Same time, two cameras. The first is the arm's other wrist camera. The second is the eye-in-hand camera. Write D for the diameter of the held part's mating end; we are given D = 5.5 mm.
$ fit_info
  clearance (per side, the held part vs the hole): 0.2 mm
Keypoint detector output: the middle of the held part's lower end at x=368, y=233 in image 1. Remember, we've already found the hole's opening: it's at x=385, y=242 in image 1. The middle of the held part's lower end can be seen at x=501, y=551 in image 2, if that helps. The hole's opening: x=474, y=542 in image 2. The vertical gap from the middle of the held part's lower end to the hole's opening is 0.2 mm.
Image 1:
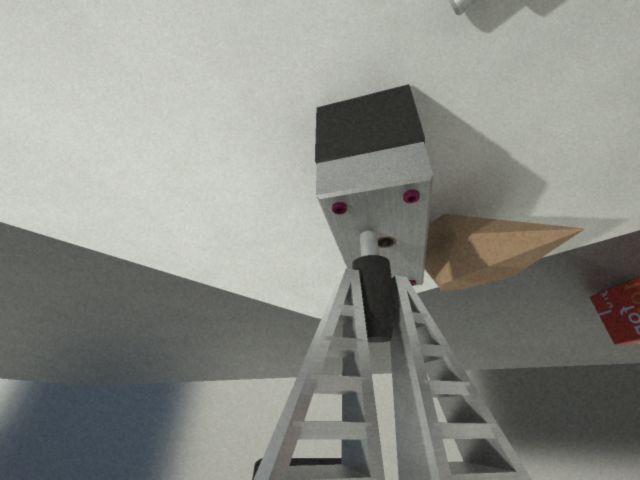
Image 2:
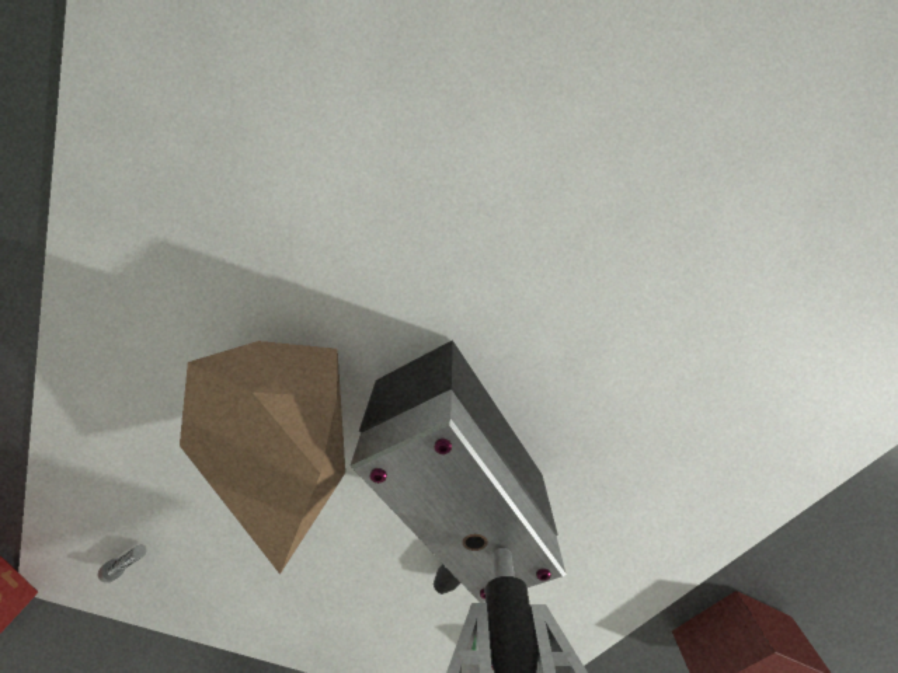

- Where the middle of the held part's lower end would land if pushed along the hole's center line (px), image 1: x=368, y=232

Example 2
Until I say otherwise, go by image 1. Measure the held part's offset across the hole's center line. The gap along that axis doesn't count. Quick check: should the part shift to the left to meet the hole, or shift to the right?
It should shift to the right.

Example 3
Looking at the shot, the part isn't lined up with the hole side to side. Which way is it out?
Left
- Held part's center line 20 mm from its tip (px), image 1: x=373, y=291
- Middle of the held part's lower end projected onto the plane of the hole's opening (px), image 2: x=501, y=551
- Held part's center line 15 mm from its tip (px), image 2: x=507, y=605
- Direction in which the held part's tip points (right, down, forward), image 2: [0.02, -0.43, 0.90]

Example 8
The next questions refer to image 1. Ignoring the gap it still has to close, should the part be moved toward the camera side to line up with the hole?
No

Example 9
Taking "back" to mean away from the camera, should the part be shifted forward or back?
back
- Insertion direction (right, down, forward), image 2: [0.02, -0.45, 0.89]

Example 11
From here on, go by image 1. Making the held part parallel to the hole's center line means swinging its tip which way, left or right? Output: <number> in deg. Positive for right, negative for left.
-1
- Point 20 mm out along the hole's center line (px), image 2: x=478, y=617
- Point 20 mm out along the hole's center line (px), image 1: x=392, y=297
